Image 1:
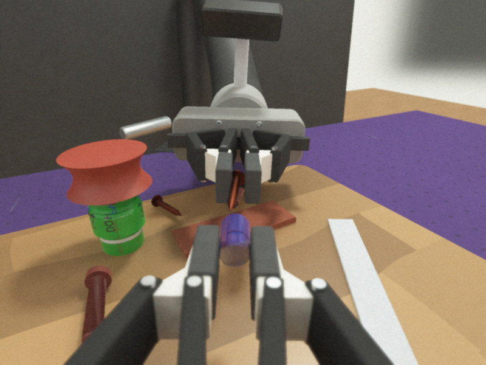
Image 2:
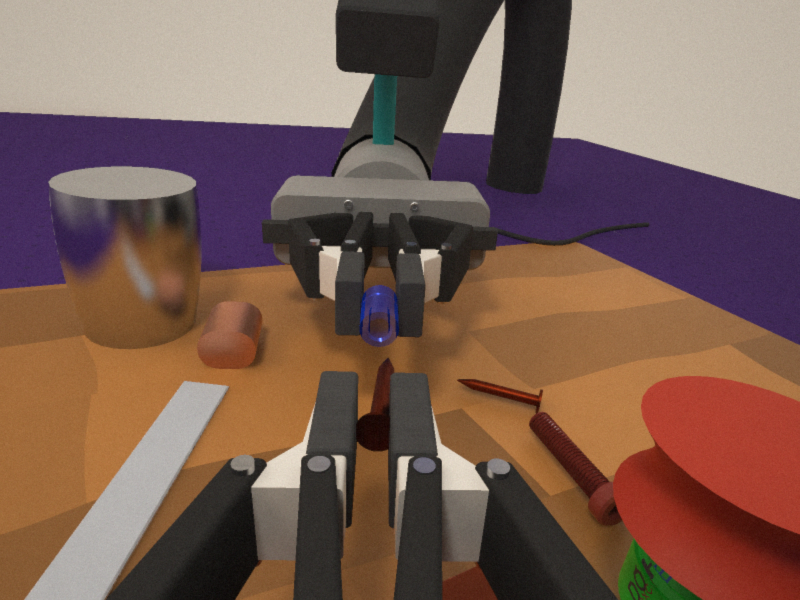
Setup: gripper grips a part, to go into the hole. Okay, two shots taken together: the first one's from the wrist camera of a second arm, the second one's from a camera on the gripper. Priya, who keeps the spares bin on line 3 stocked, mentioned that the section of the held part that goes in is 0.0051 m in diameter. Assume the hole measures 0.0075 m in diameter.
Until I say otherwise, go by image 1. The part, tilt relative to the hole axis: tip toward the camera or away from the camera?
Away
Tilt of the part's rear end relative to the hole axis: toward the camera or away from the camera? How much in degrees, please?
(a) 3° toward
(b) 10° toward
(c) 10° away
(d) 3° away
a
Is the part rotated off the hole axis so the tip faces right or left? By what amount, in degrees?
Left, 5°
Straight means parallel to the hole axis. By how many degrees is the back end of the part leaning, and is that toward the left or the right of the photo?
5°, toward the right.
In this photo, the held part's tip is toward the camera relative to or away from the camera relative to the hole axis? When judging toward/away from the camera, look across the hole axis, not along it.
Away
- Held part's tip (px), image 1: [230, 210]
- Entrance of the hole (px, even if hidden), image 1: [235, 225]
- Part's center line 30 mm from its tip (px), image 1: [235, 184]
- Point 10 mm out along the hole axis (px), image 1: [235, 215]
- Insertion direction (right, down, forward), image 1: [0.01, 0.43, -0.91]
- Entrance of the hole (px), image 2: [379, 329]
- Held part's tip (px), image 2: [388, 358]
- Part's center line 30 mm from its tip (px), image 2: [379, 411]
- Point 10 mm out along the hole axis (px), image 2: [379, 344]
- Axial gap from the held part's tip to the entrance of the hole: 17 mm
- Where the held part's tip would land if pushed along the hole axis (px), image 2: [387, 333]
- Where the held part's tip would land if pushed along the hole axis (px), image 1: [229, 227]
